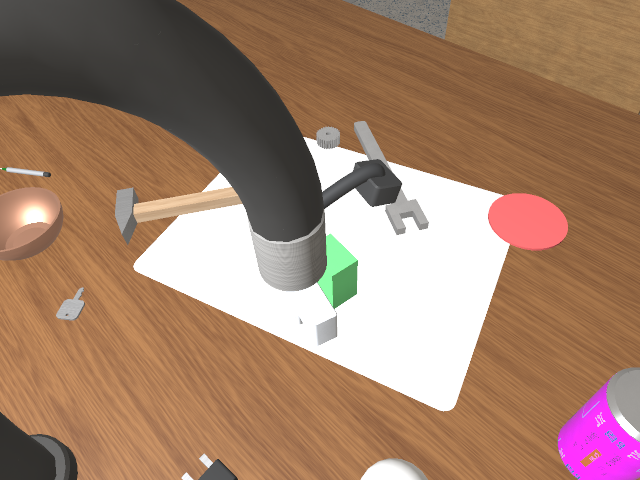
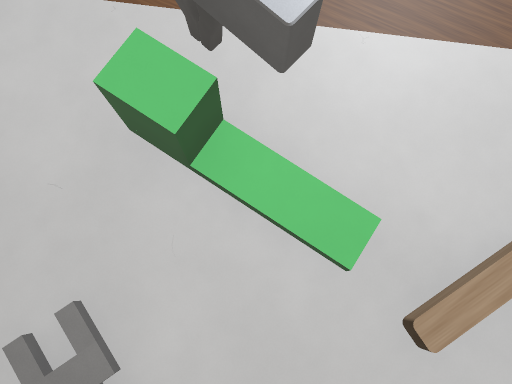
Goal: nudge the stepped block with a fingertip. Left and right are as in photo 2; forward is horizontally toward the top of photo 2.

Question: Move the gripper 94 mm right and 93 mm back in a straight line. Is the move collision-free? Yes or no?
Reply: Yes
